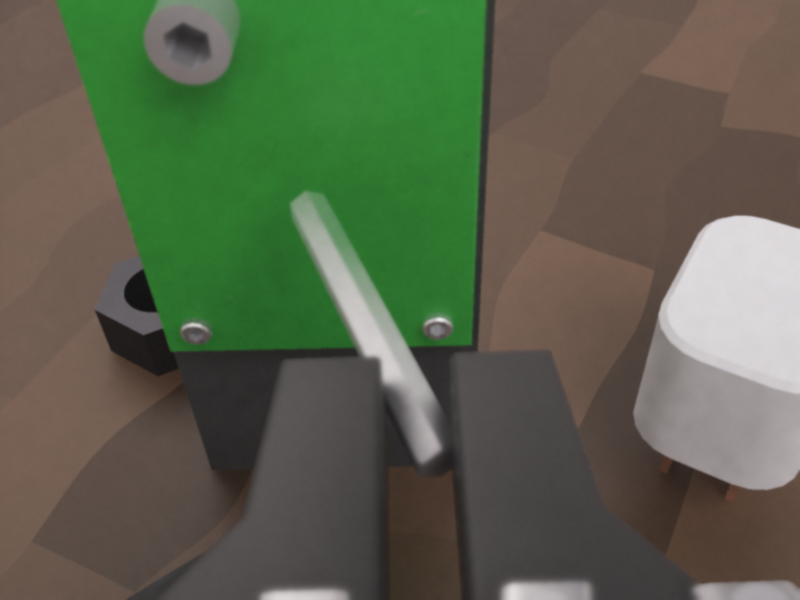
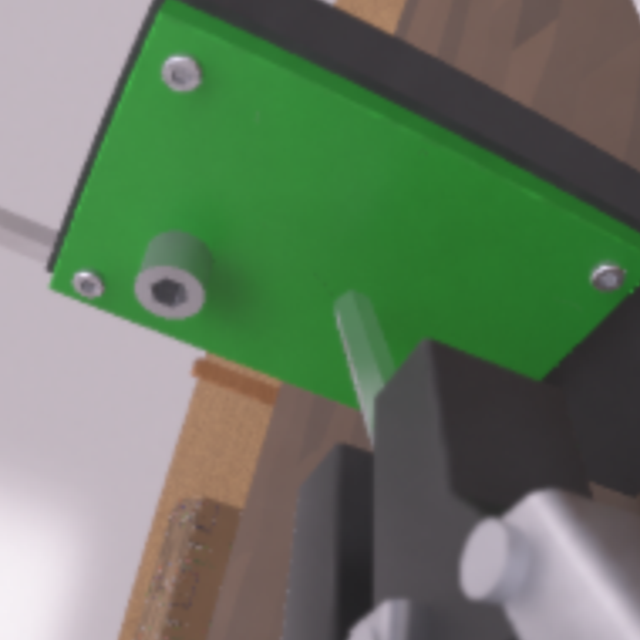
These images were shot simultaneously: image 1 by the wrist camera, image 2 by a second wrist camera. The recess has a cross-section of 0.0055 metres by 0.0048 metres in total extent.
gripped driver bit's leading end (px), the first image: [307, 205]
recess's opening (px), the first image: [187, 46]
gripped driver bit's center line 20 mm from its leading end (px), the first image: [361, 309]
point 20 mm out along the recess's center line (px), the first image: [148, 150]
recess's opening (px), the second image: [169, 293]
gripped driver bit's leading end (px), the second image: [352, 306]
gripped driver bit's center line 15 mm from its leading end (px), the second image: [370, 362]
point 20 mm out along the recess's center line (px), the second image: [136, 411]
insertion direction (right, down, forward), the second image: [0.01, -0.71, 0.70]
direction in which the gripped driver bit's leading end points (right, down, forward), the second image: [-0.19, -0.45, 0.88]
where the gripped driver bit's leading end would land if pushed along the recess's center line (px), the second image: [352, 302]
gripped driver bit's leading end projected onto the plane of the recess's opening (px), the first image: [307, 201]
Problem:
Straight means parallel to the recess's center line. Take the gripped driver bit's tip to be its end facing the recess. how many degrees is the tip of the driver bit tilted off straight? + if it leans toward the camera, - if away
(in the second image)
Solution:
-20.8°
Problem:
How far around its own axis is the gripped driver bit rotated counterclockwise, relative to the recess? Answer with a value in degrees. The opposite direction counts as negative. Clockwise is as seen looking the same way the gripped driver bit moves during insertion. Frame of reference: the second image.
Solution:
0.5
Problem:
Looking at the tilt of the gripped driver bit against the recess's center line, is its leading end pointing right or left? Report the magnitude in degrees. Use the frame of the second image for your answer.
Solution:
6.6 degrees left
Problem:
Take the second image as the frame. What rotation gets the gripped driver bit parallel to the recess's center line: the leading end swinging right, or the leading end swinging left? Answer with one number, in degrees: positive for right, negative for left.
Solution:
6.6
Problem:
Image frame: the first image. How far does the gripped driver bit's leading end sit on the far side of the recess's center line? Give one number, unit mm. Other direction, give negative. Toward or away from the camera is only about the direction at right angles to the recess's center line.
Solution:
17
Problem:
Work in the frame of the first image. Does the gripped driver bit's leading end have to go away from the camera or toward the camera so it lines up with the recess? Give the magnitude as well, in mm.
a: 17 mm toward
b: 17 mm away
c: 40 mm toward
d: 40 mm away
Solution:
a
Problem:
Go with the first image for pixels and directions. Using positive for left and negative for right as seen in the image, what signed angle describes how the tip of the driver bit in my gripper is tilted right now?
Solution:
20.7°
